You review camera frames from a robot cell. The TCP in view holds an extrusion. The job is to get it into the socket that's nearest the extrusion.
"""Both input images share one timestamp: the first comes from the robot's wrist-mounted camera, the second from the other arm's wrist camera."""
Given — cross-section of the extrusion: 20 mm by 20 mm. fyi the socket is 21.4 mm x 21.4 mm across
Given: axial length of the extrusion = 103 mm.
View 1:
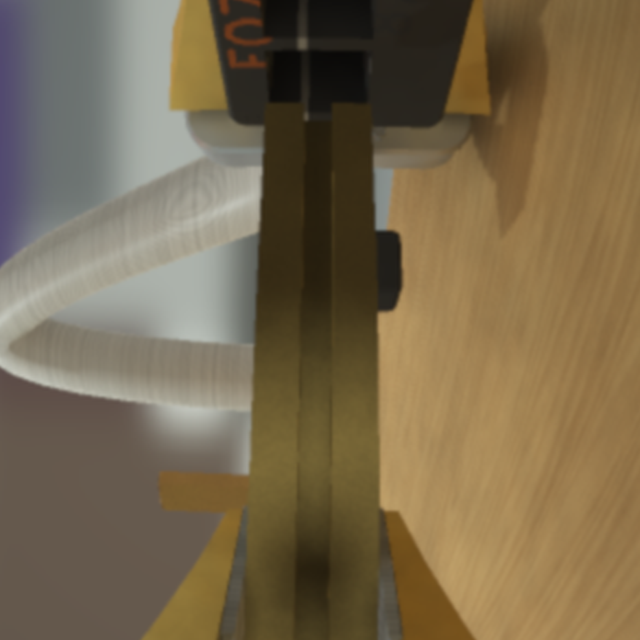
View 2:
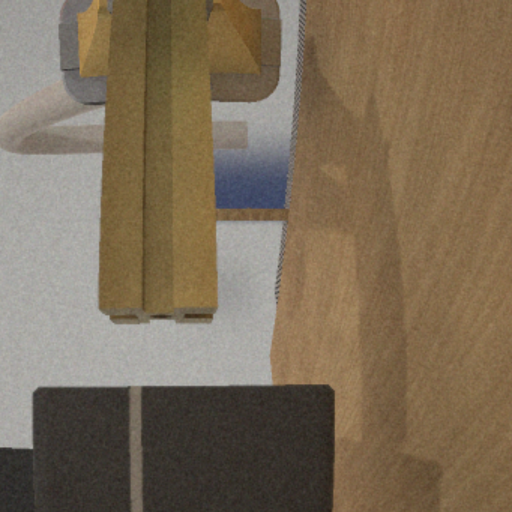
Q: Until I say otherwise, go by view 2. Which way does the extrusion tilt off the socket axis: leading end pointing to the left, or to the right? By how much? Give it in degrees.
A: 0°

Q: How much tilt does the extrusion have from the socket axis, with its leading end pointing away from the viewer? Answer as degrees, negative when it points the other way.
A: 0

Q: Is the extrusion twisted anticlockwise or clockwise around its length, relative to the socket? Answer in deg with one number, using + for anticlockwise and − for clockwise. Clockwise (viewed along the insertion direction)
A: 0

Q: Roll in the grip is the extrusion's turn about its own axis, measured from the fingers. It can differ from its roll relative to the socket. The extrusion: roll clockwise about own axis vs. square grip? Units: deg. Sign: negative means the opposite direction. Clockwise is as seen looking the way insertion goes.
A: 0
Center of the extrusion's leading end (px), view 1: x=318, y=132
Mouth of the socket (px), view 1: x=318, y=83
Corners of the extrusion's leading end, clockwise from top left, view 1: x=265, y=103, x=371, y=103, x=364, y=160, x=271, y=159
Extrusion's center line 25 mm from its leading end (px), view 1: x=317, y=244
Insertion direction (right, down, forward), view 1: [0.02, -0.95, 0.31]
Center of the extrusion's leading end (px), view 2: x=160, y=316
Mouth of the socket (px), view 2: x=160, y=386
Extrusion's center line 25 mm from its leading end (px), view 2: x=160, y=192
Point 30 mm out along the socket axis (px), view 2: x=160, y=229
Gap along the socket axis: 13.0 mm
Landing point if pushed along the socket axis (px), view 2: x=160, y=386
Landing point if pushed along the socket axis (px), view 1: x=318, y=83

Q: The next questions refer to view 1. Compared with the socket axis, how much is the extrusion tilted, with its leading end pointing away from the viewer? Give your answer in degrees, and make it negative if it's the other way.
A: 0

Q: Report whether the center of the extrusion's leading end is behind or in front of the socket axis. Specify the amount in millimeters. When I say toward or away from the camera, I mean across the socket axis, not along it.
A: 0.0 mm
